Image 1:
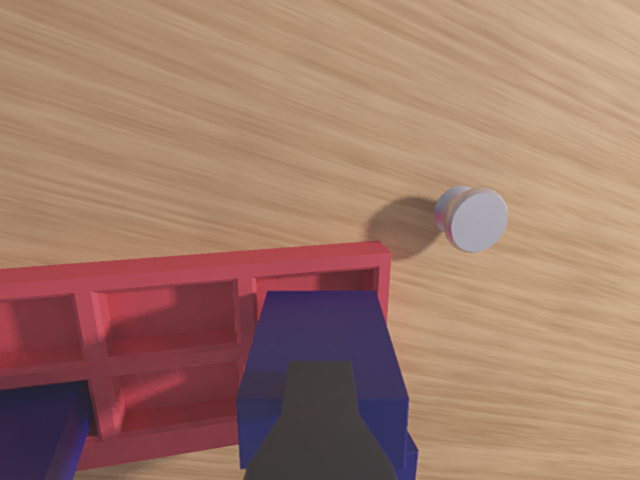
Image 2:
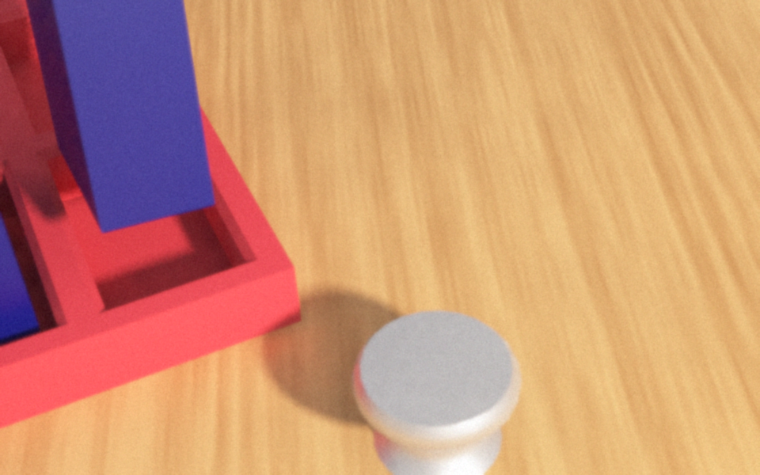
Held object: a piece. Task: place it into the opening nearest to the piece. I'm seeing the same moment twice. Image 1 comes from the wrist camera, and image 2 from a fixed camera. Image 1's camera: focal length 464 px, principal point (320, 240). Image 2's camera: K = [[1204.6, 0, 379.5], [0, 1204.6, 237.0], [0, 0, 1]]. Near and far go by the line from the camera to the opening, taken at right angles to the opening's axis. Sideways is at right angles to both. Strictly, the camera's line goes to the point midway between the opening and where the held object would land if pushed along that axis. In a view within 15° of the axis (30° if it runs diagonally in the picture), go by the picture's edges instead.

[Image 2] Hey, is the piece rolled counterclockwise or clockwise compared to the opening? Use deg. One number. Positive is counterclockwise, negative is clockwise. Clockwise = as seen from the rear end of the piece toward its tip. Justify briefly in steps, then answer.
Across its tip, its midline runs from (81, 187) to (181, 163)
Matched to the opening, that would run from (81, 187) to (181, 163)
So it's rolled about 0°
=> 0
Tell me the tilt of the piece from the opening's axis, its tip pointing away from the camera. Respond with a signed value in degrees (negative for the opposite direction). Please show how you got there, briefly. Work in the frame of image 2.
If it were straight, the piece would be seen about 51° from end-on
It's seen about 65° from end-on
Its rear end leans 65 - 51 = 14° away from the camera, so its tip points towards the camera
=> -14
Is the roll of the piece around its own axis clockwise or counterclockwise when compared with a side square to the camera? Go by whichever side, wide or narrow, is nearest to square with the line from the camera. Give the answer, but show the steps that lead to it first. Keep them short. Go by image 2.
Across its tip, its midline runs from (81, 187) to (181, 163)
Square to the camera, that would run from (80, 184) to (183, 166)
So it's rolled about 9° counterclockwise
=> counterclockwise
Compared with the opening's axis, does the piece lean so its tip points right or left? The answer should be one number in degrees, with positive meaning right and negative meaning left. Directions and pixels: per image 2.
-3
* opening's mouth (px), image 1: (317, 305)
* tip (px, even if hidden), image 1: (321, 314)
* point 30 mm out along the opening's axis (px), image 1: (334, 340)
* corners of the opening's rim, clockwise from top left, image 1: (256, 280), (375, 270), (372, 328), (259, 341)
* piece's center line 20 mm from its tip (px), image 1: (321, 335)
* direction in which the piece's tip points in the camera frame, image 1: [0.00, -0.27, 0.96]
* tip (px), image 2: (132, 175)
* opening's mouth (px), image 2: (139, 202)
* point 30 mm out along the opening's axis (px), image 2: (113, 95)
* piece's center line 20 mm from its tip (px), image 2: (116, 91)
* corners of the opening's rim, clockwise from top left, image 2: (44, 153), (169, 116), (245, 257), (104, 304)
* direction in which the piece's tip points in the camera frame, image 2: [0.07, 0.87, 0.49]
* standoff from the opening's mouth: 8.1 mm
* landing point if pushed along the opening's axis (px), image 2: (138, 203)
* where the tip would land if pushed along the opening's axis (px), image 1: (317, 306)
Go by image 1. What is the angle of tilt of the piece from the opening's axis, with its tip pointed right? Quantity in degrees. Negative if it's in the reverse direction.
+10
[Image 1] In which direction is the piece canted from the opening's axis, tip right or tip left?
right
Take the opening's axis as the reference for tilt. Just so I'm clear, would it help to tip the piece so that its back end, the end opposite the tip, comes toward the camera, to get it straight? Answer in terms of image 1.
No
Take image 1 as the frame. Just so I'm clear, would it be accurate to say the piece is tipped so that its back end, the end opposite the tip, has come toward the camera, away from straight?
Yes
